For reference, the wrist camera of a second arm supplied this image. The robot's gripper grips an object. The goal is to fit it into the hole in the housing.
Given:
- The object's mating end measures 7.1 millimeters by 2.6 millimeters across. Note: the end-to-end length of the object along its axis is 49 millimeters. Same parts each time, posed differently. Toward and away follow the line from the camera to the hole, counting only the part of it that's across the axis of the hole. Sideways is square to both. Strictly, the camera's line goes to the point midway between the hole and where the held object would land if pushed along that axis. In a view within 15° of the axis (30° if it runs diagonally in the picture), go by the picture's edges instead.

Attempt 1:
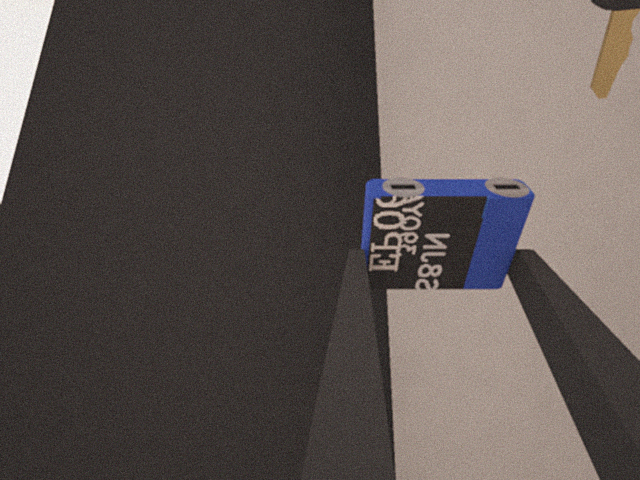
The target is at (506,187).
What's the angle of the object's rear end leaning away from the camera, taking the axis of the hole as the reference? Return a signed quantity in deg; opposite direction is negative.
-7.1

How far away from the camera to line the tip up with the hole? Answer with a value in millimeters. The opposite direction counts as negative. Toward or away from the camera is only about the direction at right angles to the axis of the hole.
-28.1

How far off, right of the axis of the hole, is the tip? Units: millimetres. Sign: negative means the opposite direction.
16.5
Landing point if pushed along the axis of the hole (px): (573,166)

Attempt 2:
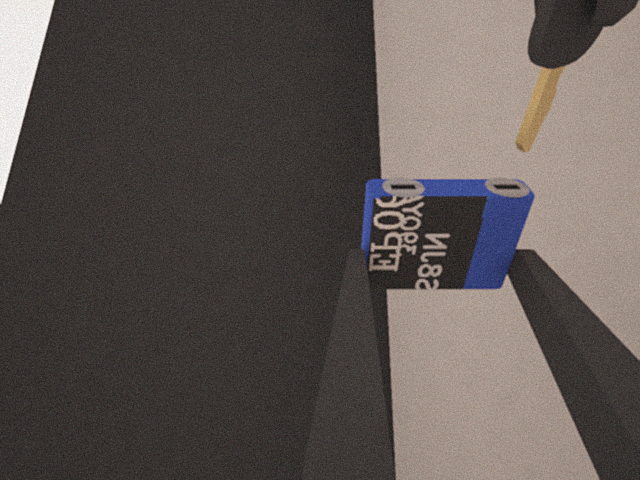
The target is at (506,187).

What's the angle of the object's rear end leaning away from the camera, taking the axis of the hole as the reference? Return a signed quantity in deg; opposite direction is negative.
-5.8

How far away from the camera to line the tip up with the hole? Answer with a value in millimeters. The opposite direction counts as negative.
-0.8

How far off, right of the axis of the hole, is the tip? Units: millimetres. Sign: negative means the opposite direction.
1.4
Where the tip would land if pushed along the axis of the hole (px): (511,186)

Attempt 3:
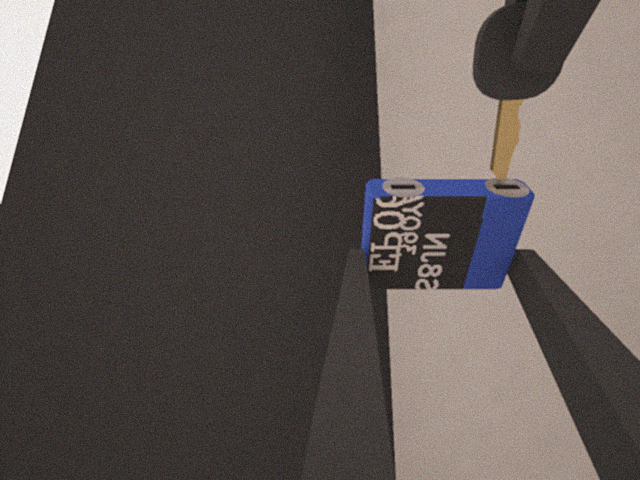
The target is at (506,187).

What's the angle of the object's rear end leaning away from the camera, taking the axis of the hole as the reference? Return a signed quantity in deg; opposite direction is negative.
6.7

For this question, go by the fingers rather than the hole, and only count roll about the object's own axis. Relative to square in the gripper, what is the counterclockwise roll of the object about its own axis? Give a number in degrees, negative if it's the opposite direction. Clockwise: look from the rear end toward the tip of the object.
3.4

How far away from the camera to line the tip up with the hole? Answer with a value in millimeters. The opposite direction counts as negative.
-4.0

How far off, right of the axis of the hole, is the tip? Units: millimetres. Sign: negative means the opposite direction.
-2.4
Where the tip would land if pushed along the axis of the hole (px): (500,180)

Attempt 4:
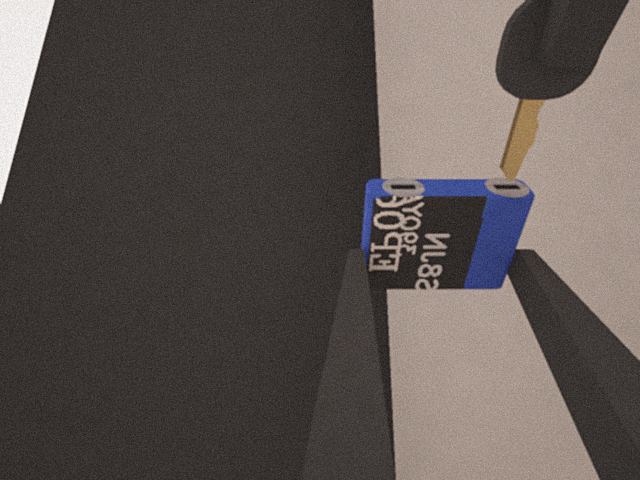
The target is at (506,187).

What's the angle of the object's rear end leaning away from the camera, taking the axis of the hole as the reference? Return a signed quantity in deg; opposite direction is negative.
0.0

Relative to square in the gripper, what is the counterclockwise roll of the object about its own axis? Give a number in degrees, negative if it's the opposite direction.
0.0

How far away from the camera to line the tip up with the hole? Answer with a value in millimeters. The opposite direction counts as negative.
0.0

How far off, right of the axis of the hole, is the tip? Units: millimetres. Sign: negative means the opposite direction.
0.0
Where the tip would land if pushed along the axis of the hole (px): (506,187)

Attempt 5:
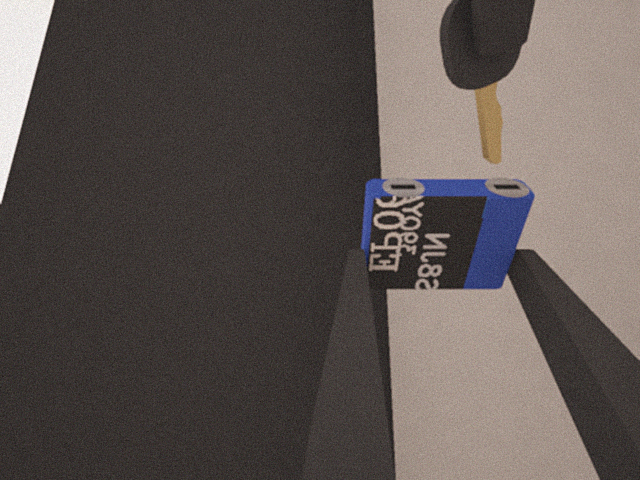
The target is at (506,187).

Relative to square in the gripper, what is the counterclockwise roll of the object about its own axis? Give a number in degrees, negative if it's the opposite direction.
25.8

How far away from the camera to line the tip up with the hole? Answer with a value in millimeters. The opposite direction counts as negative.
-3.3

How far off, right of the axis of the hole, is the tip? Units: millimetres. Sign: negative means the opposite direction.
-5.2
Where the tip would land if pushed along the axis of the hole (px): (490,179)

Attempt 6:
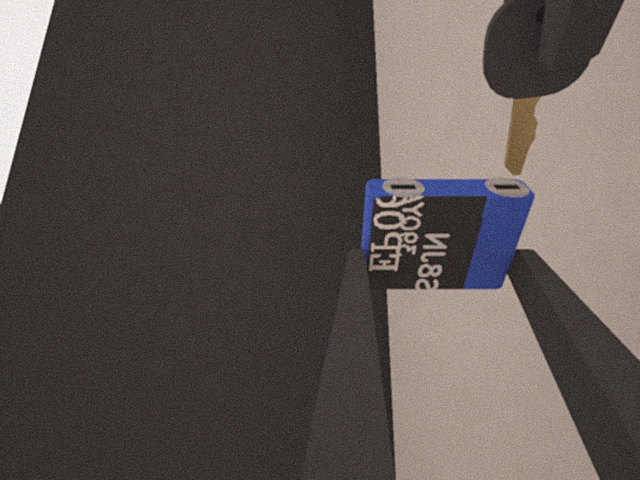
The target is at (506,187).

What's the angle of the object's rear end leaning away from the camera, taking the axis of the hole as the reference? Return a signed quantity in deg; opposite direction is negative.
-8.9

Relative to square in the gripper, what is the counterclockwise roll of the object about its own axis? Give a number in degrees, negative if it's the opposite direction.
-22.8

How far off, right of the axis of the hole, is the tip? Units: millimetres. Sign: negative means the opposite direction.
1.3
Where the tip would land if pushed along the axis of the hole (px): (511,187)

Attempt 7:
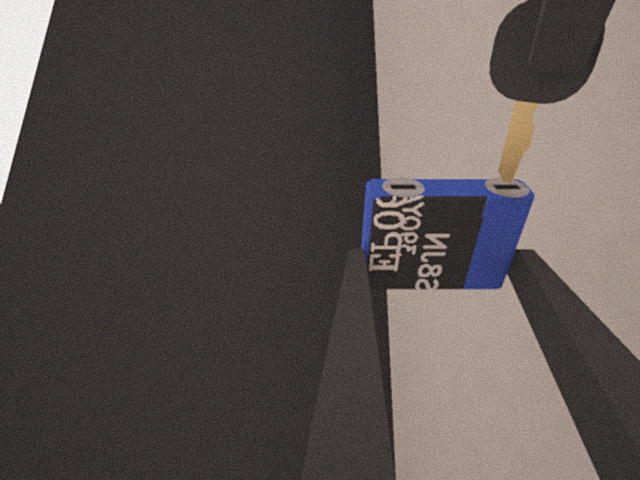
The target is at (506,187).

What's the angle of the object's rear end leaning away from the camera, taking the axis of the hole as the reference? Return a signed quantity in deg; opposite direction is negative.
1.3

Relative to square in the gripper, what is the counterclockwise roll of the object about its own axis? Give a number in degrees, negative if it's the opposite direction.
-14.2

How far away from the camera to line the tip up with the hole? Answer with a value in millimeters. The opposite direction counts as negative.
-0.1

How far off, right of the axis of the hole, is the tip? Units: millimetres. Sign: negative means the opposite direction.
-0.1
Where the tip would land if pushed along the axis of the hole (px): (506,186)

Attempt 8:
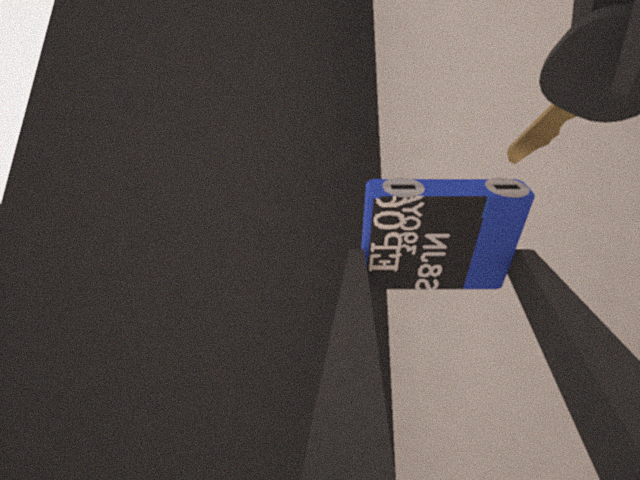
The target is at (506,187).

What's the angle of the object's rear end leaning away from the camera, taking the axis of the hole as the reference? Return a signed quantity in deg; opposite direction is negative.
-27.6

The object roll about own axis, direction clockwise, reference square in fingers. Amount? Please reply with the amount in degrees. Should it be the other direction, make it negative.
22.1

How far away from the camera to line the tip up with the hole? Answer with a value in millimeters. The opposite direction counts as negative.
-1.3

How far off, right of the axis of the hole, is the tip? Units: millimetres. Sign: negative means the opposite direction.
-0.6
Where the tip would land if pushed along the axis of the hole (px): (505,185)
